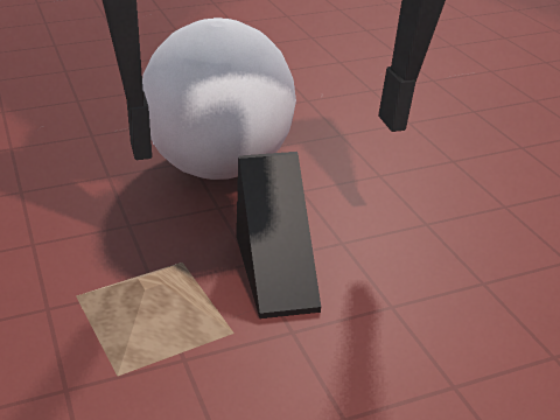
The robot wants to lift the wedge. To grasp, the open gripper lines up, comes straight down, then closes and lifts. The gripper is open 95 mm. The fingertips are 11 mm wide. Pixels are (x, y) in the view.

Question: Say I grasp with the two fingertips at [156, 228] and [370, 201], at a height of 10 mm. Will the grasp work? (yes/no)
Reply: yes
